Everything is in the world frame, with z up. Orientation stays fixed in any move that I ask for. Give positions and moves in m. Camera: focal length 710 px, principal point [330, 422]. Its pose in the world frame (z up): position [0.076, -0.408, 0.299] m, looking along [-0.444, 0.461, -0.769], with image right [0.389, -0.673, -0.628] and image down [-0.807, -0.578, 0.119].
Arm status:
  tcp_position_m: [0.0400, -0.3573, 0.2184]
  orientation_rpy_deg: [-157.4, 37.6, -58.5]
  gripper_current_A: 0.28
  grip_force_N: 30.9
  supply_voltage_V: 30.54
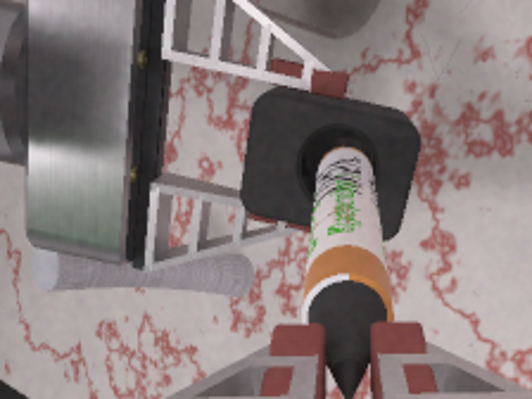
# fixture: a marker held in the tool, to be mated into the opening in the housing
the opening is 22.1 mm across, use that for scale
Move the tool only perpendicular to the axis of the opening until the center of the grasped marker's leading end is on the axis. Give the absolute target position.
[0.0365, -0.3566, 0.2190]

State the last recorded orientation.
[-157.4, 37.6, -58.5]

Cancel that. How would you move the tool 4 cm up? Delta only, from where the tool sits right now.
[0.0000, 0.0000, 0.0400]
